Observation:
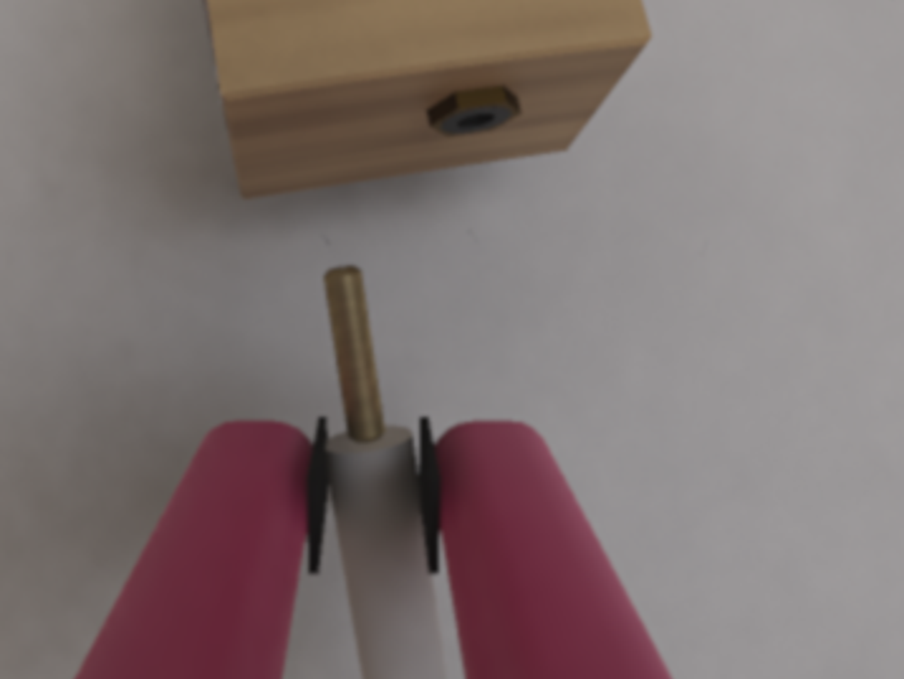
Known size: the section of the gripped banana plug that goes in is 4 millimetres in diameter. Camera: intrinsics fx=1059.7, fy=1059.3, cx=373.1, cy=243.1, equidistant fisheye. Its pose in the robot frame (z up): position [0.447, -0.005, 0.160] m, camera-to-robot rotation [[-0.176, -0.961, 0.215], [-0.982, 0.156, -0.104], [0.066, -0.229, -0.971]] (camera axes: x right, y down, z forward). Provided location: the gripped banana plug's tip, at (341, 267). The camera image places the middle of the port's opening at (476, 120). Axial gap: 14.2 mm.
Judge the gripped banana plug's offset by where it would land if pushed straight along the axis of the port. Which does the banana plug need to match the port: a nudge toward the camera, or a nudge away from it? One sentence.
It needs a nudge away from the camera.

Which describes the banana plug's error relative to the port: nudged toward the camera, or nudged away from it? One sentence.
It's nudged toward the camera.

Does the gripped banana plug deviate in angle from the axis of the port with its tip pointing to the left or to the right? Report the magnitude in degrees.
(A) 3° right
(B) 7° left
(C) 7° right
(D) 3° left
A

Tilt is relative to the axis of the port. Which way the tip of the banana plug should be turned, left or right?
It should be turned to the left.

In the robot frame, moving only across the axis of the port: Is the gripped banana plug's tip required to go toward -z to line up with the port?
Yes

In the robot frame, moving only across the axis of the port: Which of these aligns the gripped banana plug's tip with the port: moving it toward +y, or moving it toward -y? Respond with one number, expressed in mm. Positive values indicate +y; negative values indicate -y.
-17

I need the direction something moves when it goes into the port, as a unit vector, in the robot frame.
[1.00, 0.00, 0.00]

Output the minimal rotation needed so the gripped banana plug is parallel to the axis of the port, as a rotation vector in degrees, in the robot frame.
[0, 18, 0]

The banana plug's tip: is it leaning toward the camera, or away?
toward

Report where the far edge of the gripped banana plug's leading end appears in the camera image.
(342, 266)

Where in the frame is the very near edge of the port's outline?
(476, 113)

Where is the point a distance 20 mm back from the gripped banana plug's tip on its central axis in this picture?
(370, 457)

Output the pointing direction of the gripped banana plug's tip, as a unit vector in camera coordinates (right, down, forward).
[-0.14, -0.99, -0.09]

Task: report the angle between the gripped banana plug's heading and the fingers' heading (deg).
89

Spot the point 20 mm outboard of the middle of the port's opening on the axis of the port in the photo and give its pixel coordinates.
(514, 299)

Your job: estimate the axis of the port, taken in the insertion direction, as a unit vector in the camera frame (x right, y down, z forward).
[-0.18, -0.96, 0.21]

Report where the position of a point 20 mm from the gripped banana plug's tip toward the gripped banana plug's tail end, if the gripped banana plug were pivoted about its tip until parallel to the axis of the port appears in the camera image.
(376, 464)

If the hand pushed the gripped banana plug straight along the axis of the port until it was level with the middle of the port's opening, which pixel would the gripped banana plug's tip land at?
(318, 135)
